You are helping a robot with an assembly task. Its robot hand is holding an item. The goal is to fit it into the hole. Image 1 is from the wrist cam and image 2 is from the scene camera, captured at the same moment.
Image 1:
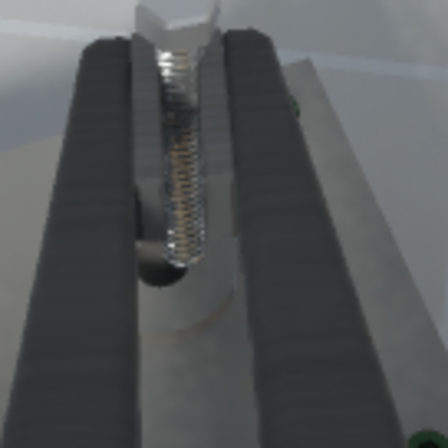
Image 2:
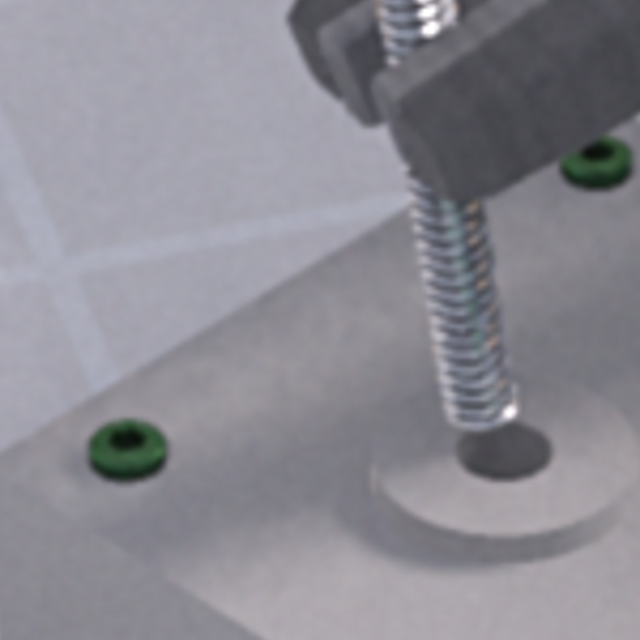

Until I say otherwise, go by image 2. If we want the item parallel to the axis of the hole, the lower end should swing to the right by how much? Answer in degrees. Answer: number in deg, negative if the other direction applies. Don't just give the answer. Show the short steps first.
Lower end at (481, 409)
20 mm back along its center line: (431, 104)
If it were straight, that would be at (478, 99)
The difference has a component of 47.0 px to the left
At about 19.58 px/mm, that's 47.0 / 19.58 = 2.4 mm
Its upper end leans asin(2.4 / 20) = 7° that way, so its lower end points to the right
Answer: -7

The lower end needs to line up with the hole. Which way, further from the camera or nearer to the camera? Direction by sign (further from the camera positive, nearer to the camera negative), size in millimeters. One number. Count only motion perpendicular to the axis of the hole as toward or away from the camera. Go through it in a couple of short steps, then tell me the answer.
Image 2: lower end at (481, 409), hole at (504, 451)
Image 1: lower end at (183, 250), hole at (161, 261)
Let g be the gap along the axis, d the offset away from image 2's camera, and s the offset to the right in image 2
s ≈ -1.2 mm
In image 2 it looks 2.2 mm out along the axis: 0.79 g + 0.61 d = 2.2
In image 1 it looks 0.6 mm out along the axis: 0.52 g - 0.5 d - 0.69 s = 0.6
Solving: g = 1.3 mm, d = 1.9 mm
Answer: -1.9

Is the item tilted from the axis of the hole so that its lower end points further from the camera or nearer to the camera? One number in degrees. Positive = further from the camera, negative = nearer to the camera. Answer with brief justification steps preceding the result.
If it were straight, the item would be seen about 53° from end-on
It's seen about 52° from end-on
Its upper end leans 53 - 52 = 1° nearer to the camera, so its lower end points further from the camera
Answer: 1
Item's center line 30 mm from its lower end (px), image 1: (177, 16)
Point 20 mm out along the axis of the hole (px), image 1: (144, 134)
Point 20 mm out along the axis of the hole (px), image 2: (502, 142)
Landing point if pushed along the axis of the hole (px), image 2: (481, 430)
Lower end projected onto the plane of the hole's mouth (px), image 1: (184, 258)
